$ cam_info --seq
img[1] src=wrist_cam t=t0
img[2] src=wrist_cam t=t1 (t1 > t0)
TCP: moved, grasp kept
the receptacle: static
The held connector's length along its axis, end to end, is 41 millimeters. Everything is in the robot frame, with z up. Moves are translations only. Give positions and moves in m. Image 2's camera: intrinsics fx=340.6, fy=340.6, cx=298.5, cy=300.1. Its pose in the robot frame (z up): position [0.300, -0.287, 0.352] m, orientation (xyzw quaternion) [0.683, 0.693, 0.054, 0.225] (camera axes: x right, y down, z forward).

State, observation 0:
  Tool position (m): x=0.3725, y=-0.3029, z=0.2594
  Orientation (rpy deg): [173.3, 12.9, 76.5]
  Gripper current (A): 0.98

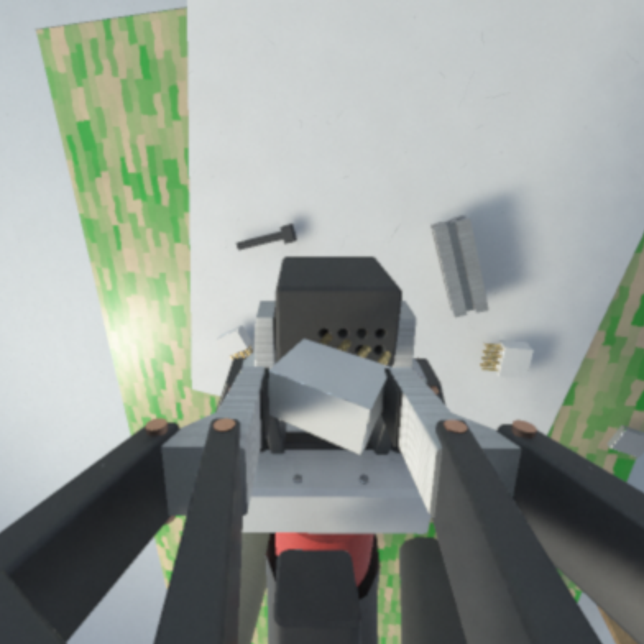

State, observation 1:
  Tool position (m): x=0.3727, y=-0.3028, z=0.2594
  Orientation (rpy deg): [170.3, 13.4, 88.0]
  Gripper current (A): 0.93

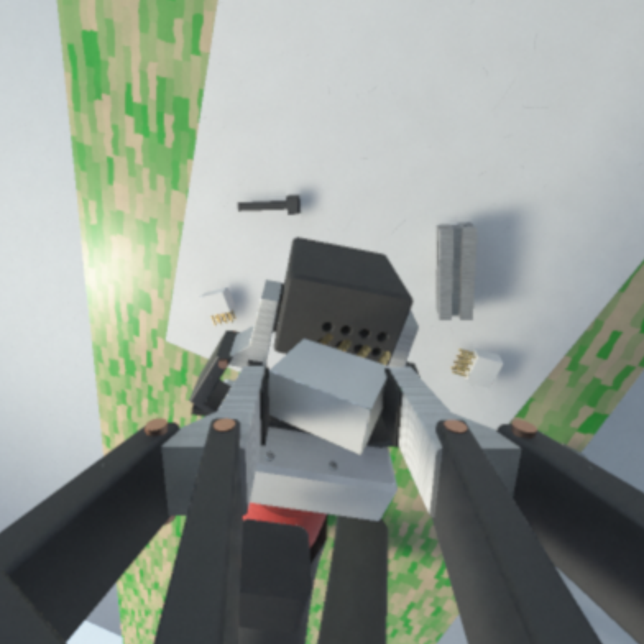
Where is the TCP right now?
x=0.3727, y=-0.3028, z=0.2594
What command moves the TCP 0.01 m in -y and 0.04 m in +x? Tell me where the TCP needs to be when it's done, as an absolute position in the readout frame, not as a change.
x=0.4127, y=-0.3128, z=0.2594
